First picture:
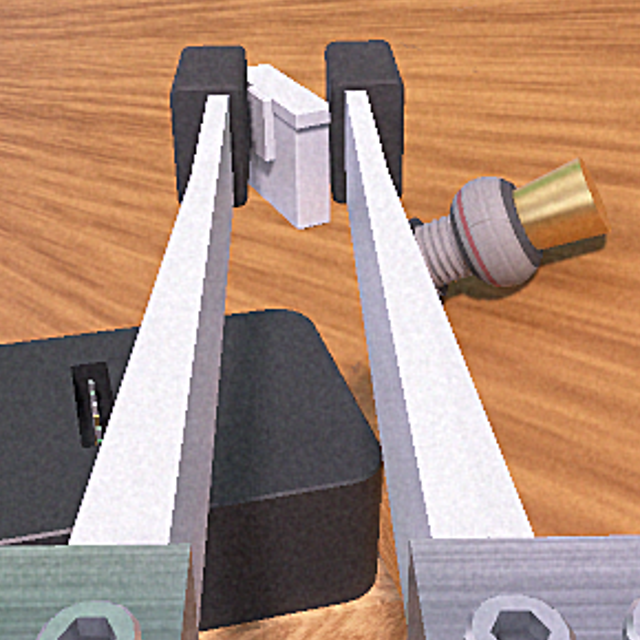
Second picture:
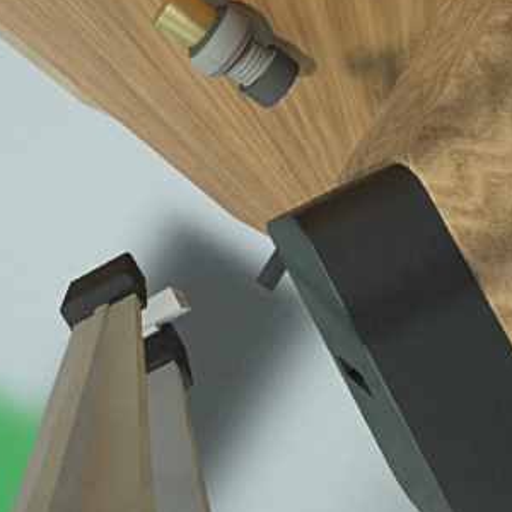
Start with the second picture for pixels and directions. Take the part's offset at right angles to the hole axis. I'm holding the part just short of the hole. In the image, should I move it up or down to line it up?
down
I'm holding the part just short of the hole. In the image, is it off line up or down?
up
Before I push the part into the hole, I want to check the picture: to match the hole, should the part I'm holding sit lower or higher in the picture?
lower
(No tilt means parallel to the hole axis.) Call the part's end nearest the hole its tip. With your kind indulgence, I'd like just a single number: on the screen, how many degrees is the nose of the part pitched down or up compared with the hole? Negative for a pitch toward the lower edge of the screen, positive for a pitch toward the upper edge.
+2°
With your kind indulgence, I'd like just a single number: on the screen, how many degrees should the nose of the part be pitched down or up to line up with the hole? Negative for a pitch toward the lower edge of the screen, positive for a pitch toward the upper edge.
-2°
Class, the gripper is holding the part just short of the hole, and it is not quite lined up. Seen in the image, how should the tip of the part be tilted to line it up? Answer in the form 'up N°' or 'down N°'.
down 2°
